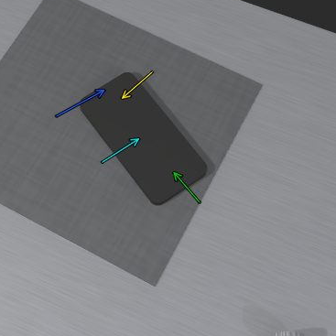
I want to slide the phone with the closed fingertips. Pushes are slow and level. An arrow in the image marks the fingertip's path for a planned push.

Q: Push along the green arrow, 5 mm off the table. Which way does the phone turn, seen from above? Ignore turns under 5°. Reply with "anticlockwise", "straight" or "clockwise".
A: straight
